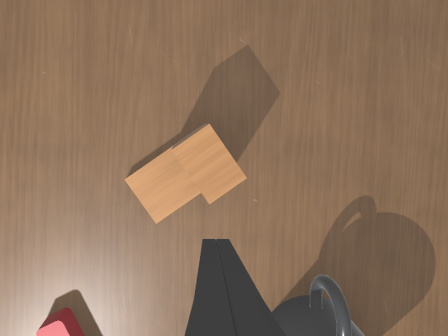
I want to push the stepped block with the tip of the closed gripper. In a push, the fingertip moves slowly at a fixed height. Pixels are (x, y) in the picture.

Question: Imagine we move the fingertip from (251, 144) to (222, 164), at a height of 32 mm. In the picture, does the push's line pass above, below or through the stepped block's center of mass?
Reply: Below it

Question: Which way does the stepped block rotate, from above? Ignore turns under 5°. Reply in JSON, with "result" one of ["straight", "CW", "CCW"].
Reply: {"result": "CW"}
